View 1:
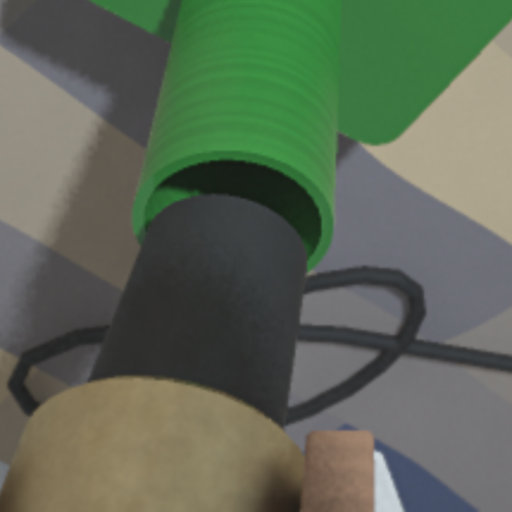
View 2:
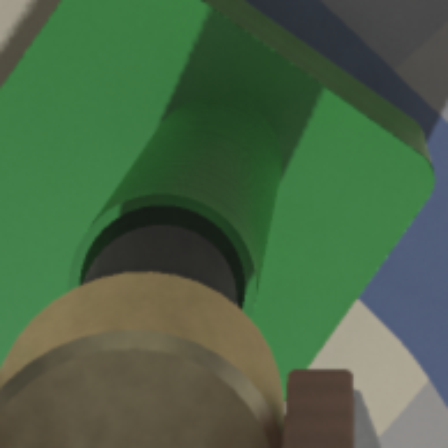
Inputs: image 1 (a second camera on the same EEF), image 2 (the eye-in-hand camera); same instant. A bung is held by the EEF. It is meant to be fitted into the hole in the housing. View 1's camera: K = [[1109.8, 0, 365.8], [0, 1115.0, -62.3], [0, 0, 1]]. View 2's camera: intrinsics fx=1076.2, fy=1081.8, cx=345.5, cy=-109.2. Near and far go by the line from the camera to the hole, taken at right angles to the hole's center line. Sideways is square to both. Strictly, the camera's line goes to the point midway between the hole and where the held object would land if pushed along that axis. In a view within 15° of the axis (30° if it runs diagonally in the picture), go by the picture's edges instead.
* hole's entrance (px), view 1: [233, 225]
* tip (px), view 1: [226, 254]
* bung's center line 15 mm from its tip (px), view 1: [192, 380]
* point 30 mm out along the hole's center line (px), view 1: [196, 497]
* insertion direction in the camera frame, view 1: [0.00, -0.54, 0.84]
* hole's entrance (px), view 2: [162, 287]
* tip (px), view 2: [159, 301]
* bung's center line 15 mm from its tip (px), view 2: [147, 366]
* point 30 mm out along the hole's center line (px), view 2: [103, 427]
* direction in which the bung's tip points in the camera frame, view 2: [-0.10, -0.03, 0.99]
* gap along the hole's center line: 3.9 mm
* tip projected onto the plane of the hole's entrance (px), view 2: [165, 287]
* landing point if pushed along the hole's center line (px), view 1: [230, 225]
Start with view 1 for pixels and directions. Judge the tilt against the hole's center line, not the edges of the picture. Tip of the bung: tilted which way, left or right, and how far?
6° to the right
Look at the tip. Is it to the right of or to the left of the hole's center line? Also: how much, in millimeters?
left, 0.3 mm
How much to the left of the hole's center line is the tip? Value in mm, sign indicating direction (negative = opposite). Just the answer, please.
0.3
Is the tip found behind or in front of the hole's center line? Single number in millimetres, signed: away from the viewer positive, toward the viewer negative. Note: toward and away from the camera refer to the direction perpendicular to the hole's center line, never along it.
0.1
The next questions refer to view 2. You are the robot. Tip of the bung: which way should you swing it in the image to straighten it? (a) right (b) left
a
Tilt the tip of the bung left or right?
Right
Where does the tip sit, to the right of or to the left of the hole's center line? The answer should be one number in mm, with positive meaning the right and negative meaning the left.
0.3
